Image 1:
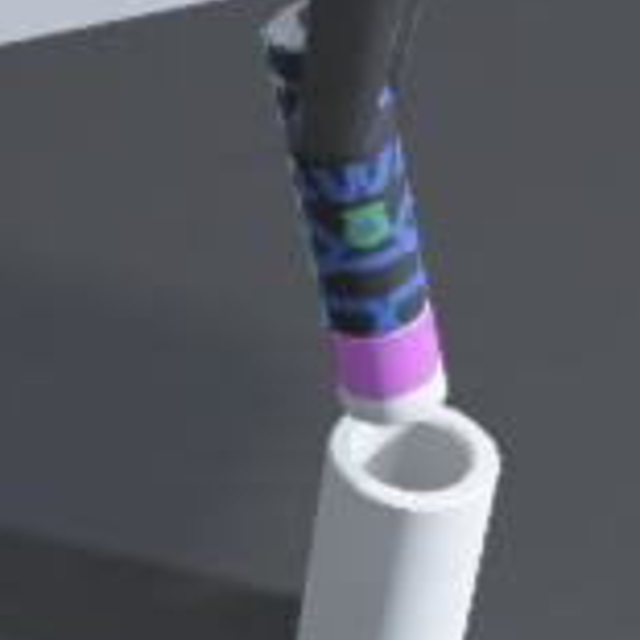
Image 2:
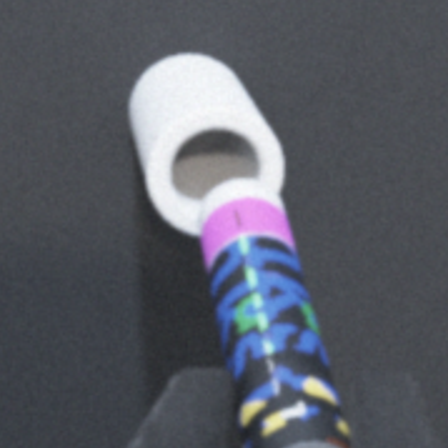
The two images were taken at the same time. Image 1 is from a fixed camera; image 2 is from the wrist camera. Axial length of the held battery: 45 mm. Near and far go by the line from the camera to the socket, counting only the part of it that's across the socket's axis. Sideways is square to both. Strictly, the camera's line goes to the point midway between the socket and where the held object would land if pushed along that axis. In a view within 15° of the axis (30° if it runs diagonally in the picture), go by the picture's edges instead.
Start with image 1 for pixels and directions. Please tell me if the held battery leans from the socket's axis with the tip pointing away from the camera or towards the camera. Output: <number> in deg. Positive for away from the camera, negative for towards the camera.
-1
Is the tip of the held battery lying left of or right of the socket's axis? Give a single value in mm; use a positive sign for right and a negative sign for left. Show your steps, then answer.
Tip at (394, 398), socket at (413, 451)
Gap along the axis ≈ 7.8 mm
Pushed straight in, it lands at (384, 455)
Its miss has a component of 28.1 px left
Scale that way ≈ 9.8 px/mm
Offset = 28.1 / 9.8 = 2.9 mm
Answer: -2.9
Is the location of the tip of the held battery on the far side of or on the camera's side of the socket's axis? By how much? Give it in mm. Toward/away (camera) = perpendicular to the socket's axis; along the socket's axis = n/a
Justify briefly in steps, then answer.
Image 1: tip at (394, 398), socket at (413, 451)
Image 2: tip at (239, 212), socket at (216, 174)
Let g be the gap along the axis, d the offset away from image 1's camera, and s the offset to the right in image 1
s ≈ -2.9 mm
In image 1 it looks 5.0 mm out along the axis: 0.77 g + 0.64 d = 5.0
In image 2 it looks 0.6 mm across the axis (right is positive): -0.95 d + 0.31 s = 0.6
Solving: g = 7.8 mm, d = -1.6 mm
Answer: Camera's side, 1.6 mm
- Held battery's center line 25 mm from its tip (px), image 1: (352, 192)
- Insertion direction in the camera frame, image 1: [-0.01, 0.75, 0.66]
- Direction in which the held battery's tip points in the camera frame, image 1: [0.27, 0.79, 0.56]
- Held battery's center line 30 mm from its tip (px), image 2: (280, 379)
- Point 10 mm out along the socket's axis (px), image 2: (227, 198)
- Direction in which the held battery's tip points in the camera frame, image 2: [-0.24, -0.54, 0.81]
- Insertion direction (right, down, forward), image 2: [-0.26, -0.26, 0.93]
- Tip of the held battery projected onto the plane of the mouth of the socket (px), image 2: (230, 193)
